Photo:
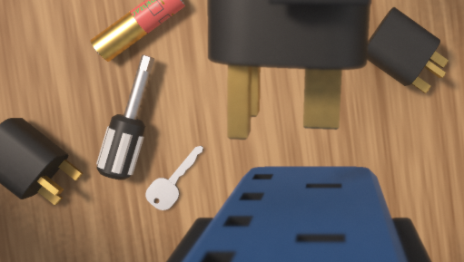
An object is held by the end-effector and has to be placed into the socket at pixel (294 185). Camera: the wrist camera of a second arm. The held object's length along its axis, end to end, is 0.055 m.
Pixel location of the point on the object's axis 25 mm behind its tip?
(290, 12)

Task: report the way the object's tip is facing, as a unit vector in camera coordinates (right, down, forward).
[-0.05, 0.97, 0.25]

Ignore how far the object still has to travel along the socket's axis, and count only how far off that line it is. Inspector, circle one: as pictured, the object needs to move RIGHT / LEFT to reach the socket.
Right

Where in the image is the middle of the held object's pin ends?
(287, 126)

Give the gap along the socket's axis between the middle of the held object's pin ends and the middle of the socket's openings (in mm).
17.6 mm

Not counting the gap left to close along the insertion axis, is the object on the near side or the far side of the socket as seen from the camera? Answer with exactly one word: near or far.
near

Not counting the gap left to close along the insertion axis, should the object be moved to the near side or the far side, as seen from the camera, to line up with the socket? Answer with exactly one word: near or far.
far

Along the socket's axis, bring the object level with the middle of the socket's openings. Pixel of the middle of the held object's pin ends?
(288, 201)

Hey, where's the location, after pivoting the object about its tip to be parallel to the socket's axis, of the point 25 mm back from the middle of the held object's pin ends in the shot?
(286, 13)

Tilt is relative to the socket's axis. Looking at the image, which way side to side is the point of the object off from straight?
Left

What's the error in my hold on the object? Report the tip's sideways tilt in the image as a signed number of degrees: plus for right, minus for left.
-2°

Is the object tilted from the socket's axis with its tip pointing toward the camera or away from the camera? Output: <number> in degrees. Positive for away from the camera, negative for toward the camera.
6
